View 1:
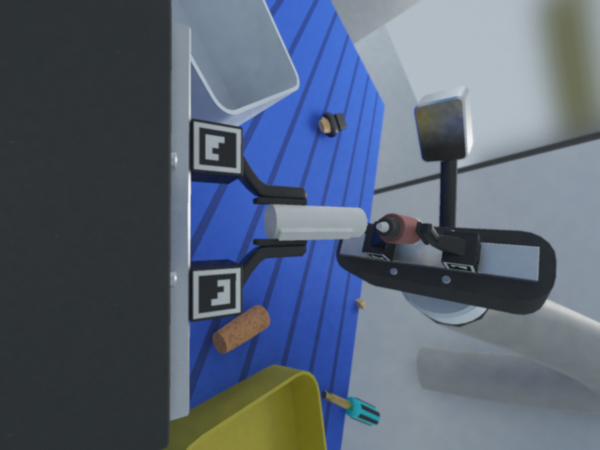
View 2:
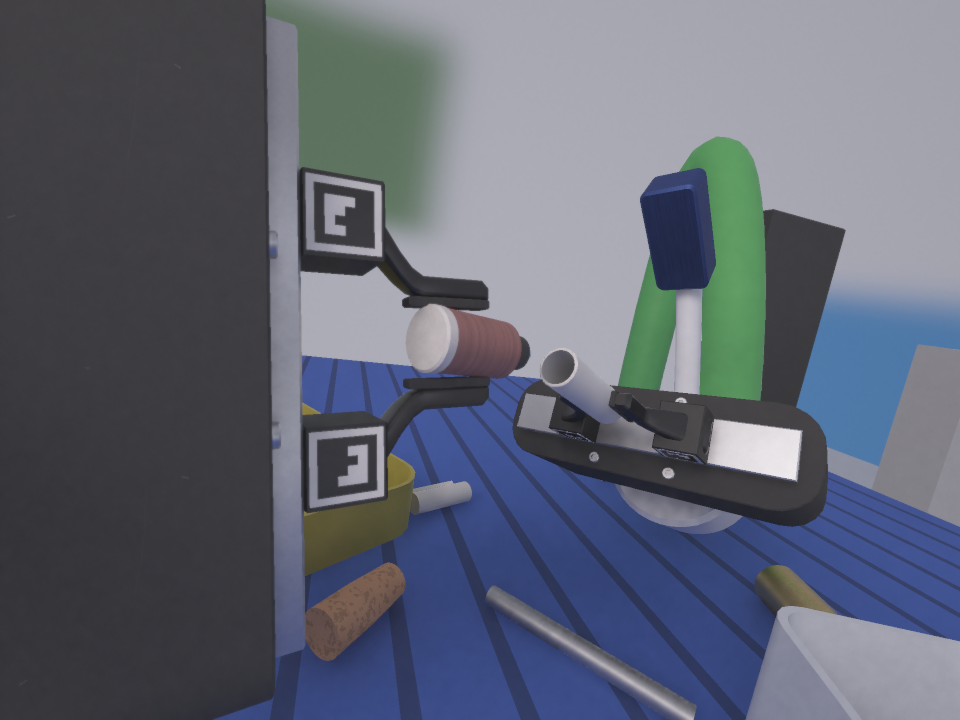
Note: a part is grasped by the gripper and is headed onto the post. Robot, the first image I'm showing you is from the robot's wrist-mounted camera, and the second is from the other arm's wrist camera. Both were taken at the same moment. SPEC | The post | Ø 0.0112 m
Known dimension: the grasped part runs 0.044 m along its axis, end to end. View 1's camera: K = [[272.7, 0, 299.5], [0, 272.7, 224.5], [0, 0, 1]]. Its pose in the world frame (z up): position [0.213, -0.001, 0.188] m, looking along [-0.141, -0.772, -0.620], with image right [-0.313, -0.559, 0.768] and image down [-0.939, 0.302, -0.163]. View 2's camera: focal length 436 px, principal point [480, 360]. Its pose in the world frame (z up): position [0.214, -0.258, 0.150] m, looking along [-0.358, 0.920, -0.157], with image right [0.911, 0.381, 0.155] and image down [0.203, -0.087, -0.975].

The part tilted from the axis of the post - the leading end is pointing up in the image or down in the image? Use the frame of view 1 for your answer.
Up
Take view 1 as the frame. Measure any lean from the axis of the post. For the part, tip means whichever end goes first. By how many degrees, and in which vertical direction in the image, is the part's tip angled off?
6° up
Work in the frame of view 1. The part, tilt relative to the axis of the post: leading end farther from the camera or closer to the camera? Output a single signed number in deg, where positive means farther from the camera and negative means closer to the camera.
-16
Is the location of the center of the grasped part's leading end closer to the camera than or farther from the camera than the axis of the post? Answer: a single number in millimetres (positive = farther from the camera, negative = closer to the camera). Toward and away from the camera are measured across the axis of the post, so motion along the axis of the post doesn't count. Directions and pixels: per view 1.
2.5
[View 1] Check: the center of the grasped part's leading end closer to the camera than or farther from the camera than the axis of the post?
Farther
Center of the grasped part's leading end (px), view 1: [357, 222]
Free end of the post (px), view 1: [379, 226]
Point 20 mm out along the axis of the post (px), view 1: [357, 223]
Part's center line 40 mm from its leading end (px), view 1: [280, 221]
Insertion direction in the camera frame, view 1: [0.71, 0.08, 0.70]
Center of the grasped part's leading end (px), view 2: [557, 366]
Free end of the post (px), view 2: [526, 354]
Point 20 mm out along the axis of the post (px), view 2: [563, 360]
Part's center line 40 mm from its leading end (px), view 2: [603, 403]
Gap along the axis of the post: 16.1 mm
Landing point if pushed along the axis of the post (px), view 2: [527, 362]
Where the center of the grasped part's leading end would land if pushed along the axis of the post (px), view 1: [375, 225]
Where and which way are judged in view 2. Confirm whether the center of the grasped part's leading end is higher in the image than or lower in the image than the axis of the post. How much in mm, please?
Lower, 2.4 mm
